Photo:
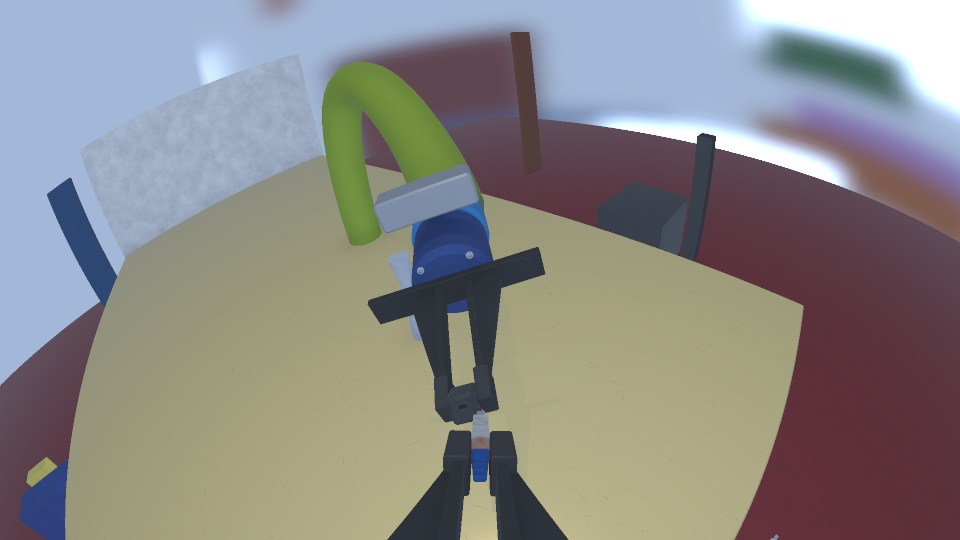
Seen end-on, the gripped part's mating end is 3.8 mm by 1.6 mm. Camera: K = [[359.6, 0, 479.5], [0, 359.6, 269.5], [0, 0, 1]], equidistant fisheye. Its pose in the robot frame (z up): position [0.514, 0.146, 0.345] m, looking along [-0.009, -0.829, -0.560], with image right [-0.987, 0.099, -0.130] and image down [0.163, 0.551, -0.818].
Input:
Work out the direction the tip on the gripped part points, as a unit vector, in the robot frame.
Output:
[-0.01, -0.80, -0.60]
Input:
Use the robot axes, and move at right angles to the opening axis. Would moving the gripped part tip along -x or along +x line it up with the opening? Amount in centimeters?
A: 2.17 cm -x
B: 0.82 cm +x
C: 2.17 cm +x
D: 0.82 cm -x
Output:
B
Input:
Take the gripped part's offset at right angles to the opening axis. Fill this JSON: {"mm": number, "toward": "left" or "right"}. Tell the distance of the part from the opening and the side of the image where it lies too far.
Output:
{"mm": 8.6, "toward": "right"}
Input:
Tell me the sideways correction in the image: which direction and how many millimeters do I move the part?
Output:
Left, 8.6 mm
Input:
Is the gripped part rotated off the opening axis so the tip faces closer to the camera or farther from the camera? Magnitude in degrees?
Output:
farther, 4°
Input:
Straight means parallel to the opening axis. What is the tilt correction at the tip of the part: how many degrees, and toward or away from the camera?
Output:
4° toward the camera
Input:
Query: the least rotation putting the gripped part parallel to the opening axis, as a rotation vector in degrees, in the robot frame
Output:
[-2, 3, -4]
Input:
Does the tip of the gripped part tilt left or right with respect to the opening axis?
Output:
left
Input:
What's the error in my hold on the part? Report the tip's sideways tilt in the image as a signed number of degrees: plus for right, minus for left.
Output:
-3°
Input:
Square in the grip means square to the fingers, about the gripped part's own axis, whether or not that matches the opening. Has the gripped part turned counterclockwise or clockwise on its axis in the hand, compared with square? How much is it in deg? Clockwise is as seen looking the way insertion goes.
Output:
Hard to tell from this view: probably between 22° clockwise and 10° counterclockwise. A closer look or another angle would help.
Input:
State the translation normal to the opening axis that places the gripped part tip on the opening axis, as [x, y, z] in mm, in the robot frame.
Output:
[8.2, -2.1, 1.7]
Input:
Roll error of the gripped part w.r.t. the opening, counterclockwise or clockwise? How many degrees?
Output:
Can't tell exactly from this view: probably between 23° clockwise and 9° counterclockwise. I'd look again from closer, or from another side.
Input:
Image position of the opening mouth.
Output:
(462, 407)
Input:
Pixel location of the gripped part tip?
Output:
(480, 412)
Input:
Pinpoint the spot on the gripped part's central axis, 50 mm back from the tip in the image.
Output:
(480, 463)
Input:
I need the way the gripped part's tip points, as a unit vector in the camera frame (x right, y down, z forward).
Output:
[0.01, 0.05, 1.00]
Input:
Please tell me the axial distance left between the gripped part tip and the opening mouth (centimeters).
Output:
0.28 cm
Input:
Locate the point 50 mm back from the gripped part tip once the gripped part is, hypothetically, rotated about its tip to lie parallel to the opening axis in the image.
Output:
(468, 470)
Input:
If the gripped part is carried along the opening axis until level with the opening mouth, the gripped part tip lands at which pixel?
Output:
(481, 410)
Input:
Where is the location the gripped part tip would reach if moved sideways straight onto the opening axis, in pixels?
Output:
(462, 409)
